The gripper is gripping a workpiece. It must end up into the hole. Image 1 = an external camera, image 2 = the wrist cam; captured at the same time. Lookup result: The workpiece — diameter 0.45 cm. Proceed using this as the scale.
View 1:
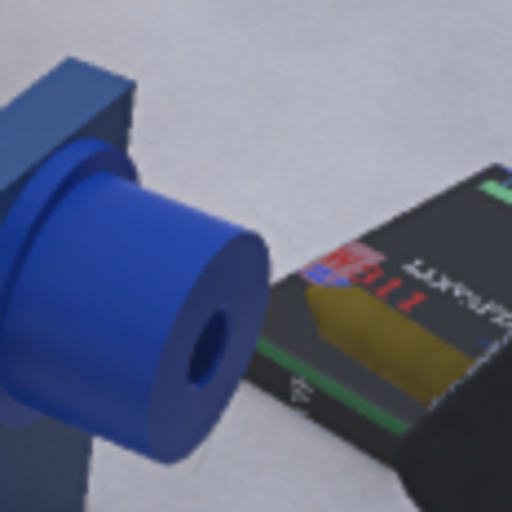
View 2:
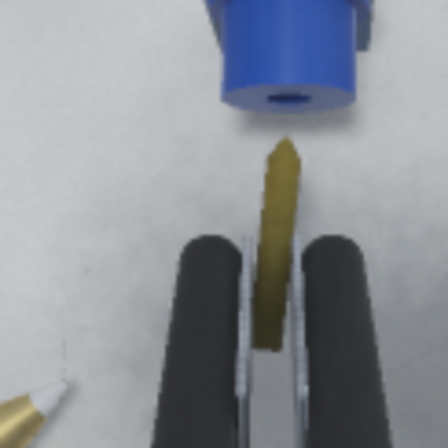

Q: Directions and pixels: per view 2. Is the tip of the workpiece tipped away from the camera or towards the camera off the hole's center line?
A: towards

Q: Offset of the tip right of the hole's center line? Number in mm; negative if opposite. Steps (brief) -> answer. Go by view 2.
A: Tip at [286, 138], hole at [288, 99]
Gap along the axis ≈ 7.0 mm
Pushed straight in, it lands at [286, 85]
Its miss has a component of 2.6 px left
Scale that way ≈ 7.53 px/mm
Offset = 2.6 / 7.53 = 0.3 mm
=> -0.3

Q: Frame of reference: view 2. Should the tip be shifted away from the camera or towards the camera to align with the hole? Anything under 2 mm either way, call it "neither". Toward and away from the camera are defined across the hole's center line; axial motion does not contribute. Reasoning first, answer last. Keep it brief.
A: View 2: tip at [286, 138], hole at [288, 99]
View 1: tip at [308, 291], hole at [210, 348]
Let g be the gap along the axis, d the offset away from view 2's camera, and s the offset to the right in view 2
s ≈ -0.3 mm
In view 2 it looks 5.0 mm out along the axis: 0.98 g + 0.22 d = 5.0
In view 1 it looks -6.5 mm across the axis (down is positive): 0.82 d - 0.57 s = -6.5
Solving: g = 6.9 mm, d = -8.1 mm
=> away

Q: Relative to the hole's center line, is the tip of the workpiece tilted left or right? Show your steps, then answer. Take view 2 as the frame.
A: Tip at [286, 138]
20 mm back along its center line: [270, 292]
If it were straight, that would be at [286, 293]
The difference has a component of 16.3 px left
At about 7.86 px/mm, that's 16.3 / 7.86 = 2.1 mm
Its tail end leans asin(2.1 / 20) = 6° that way, so its tip points right
=> right

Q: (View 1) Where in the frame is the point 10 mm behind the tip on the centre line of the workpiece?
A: [423, 366]

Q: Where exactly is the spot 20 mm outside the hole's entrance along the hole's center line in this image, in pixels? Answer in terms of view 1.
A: [458, 452]

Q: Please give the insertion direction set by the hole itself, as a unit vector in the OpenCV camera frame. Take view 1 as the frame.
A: [-0.83, -0.32, 0.47]

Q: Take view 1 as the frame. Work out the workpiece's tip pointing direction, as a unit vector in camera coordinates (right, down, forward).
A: [-0.74, -0.49, 0.46]

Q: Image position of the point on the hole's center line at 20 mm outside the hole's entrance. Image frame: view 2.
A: [289, 245]

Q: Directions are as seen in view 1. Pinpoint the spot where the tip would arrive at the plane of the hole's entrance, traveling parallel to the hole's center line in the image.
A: [222, 256]
